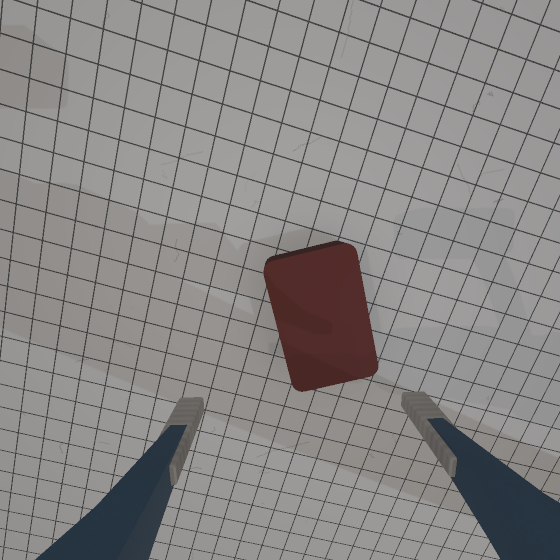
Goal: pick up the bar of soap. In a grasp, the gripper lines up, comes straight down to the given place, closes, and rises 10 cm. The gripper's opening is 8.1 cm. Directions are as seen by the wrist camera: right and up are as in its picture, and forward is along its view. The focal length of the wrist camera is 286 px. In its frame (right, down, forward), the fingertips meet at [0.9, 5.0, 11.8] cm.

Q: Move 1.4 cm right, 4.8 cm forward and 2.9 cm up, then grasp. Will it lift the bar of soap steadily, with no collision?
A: Yes.
